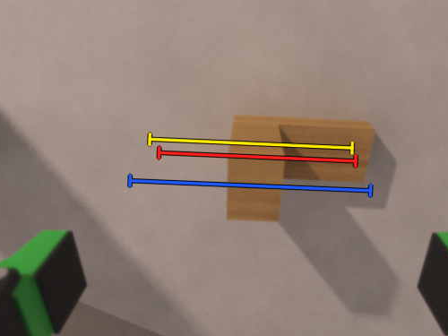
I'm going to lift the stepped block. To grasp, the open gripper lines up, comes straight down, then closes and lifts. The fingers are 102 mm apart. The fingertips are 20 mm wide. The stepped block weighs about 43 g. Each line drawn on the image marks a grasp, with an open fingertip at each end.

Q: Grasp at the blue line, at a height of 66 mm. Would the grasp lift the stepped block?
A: No
